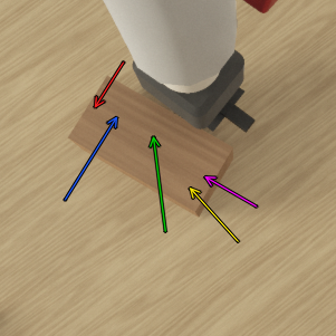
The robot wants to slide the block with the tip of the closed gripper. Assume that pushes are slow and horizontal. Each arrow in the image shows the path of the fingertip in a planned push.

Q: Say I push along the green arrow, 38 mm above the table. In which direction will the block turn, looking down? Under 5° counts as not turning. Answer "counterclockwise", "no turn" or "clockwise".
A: counterclockwise
